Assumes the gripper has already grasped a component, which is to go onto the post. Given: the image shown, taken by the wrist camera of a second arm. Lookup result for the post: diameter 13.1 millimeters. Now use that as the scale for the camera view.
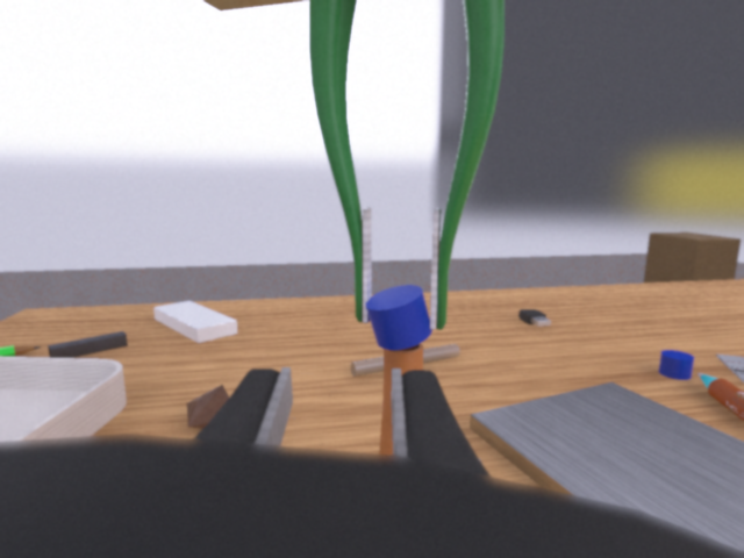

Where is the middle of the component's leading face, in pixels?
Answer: (404, 336)
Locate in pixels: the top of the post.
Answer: (403, 345)
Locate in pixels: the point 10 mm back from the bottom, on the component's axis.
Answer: (396, 307)
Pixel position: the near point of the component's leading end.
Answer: (405, 349)
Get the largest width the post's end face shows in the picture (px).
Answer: 40
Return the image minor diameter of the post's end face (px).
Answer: 14
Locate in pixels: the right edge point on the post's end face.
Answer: (423, 345)
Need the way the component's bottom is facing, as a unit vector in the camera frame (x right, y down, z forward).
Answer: [0.27, 0.92, 0.30]
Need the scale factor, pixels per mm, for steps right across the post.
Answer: 3.1
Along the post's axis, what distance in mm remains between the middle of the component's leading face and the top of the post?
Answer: 5 mm
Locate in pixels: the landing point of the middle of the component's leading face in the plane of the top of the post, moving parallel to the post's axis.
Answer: (404, 350)
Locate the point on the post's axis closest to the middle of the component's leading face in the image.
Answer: (403, 331)
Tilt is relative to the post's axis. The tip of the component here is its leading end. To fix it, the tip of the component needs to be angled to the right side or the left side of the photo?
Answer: It needs to be angled to the left side.
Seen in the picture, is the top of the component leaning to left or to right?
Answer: left
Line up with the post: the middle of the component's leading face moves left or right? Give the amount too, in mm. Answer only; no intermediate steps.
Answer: 0 mm
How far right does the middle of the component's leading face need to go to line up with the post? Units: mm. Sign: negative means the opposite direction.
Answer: 0
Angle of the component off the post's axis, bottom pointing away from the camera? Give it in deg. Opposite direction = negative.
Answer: +7
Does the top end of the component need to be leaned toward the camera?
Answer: No
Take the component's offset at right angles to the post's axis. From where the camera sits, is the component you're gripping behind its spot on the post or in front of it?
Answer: In front
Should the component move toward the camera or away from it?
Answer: away
